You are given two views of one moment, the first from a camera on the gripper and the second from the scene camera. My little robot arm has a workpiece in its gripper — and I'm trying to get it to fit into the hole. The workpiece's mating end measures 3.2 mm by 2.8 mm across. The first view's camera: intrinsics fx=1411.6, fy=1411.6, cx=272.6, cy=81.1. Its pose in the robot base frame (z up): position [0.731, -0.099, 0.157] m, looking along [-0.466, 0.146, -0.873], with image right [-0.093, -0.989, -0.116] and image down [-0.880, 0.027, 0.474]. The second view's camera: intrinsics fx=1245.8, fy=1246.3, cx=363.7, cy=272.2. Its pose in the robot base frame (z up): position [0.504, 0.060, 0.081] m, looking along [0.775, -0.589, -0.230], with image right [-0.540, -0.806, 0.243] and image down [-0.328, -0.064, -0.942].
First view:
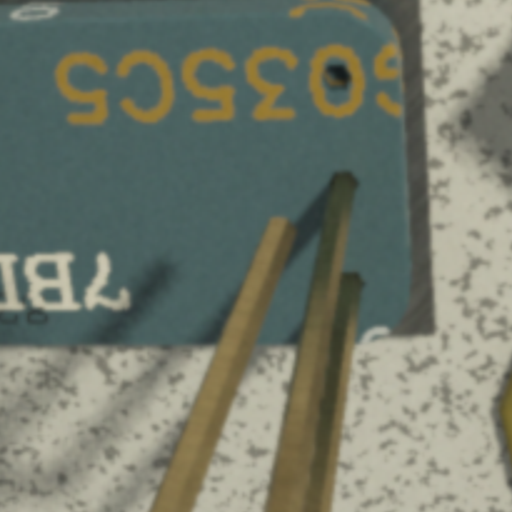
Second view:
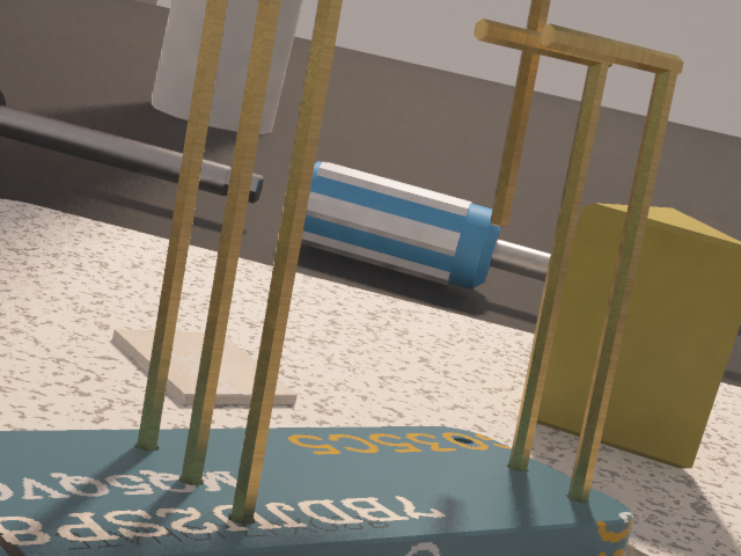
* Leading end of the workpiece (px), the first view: (281, 228)
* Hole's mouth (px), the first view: (336, 78)
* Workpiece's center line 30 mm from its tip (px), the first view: (197, 443)
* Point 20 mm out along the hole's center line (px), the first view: (320, 146)
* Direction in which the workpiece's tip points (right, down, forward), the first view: [0.22, -0.46, 0.86]
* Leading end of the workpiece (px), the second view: (498, 224)
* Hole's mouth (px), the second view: (463, 440)
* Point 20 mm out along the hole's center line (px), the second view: (485, 327)
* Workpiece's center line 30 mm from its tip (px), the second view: (532, 44)
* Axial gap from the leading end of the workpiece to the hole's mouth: 3.8 cm
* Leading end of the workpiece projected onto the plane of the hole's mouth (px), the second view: (456, 441)
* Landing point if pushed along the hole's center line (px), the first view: (319, 84)
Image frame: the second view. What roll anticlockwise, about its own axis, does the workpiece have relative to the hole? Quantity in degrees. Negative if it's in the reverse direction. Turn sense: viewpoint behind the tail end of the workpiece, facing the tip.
-2
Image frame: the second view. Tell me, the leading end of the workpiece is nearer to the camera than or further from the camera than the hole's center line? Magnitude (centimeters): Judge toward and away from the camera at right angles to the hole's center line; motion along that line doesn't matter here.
Nearer, 0.2 cm
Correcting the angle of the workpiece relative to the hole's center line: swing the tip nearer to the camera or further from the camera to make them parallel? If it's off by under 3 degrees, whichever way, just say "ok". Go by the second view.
Nearer
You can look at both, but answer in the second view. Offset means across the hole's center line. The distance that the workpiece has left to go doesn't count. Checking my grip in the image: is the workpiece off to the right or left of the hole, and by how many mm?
Left, 1 mm
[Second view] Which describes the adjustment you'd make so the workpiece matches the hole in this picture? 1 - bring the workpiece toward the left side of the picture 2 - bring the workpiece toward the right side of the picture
2
